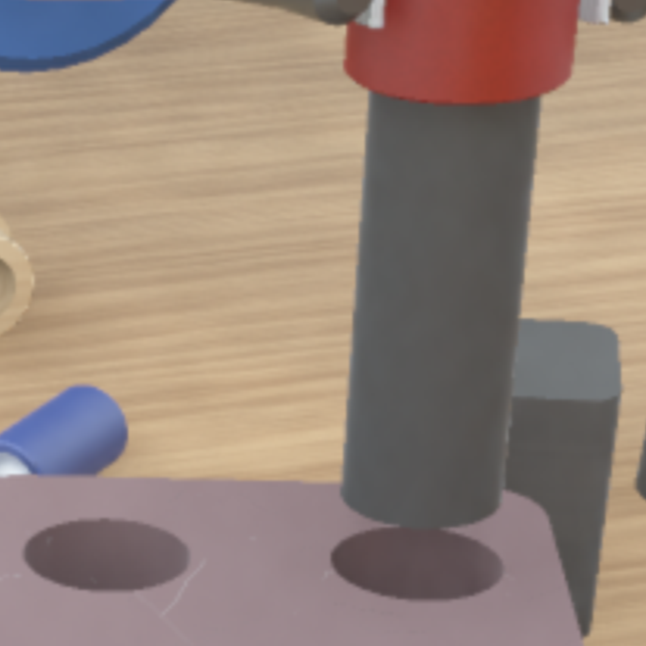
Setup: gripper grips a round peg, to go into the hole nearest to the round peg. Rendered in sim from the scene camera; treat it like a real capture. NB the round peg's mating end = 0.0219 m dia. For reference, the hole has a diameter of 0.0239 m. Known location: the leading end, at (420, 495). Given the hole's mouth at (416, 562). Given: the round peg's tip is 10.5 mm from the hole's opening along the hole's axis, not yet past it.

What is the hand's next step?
It's lined up and straight, so slide it straight in.
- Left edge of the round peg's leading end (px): (340, 490)
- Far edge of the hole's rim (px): (420, 527)
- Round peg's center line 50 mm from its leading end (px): (449, 151)
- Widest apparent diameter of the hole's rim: 174 px
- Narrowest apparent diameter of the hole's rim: 74 px
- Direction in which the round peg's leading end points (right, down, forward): [0.05, 0.88, 0.48]
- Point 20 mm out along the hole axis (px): (429, 433)
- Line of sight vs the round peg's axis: 65.3 degrees
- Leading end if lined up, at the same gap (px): (423, 495)
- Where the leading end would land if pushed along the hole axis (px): (414, 562)
